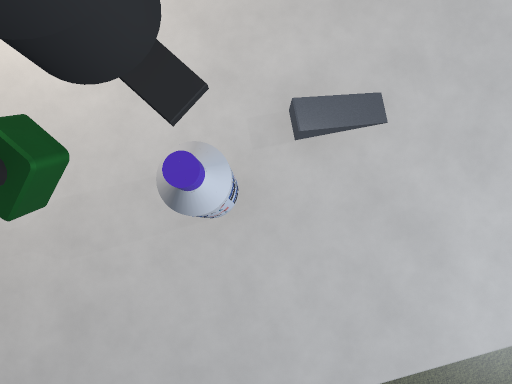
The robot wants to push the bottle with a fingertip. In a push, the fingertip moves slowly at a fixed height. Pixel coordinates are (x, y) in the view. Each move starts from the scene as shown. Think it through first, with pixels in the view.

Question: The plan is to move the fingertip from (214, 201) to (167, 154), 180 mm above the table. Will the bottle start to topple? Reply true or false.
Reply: Center of mass: (202, 184)
The push is 180 mm up, and the edge of the base is 33 mm past the center of mass.
Tipping takes table friction over about 0.2, and most tables have more.
Answer: true

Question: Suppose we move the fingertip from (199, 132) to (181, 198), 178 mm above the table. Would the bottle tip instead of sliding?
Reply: Center of mass: (202, 184)
The push is 178 mm up, and the edge of the base is 33 mm past the center of mass.
Tipping takes table friction over about 0.2, and most tables have more.
Answer: Yes
